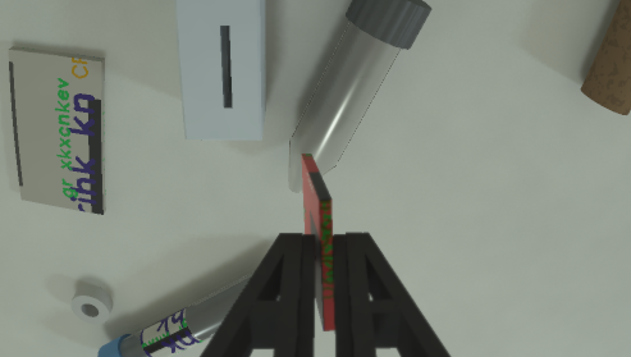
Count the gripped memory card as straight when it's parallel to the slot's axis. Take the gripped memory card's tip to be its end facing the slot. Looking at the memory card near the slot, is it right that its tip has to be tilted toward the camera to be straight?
Yes

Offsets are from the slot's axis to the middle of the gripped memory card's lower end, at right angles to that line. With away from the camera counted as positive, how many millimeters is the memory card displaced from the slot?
12 mm

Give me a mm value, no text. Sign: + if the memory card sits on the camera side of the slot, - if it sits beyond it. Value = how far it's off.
-12

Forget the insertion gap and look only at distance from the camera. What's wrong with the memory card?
Too far from the camera.

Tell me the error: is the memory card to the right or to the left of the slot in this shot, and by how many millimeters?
To the right, 24 millimeters

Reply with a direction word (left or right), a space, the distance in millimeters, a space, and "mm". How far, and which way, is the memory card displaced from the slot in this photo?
right 24 mm

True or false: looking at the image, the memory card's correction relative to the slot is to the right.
False

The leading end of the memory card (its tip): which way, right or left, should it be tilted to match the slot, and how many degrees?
Right, 2°

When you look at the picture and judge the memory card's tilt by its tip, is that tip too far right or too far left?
The tip is too far left.

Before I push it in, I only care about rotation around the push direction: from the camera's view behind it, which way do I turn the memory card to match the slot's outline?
Clockwise
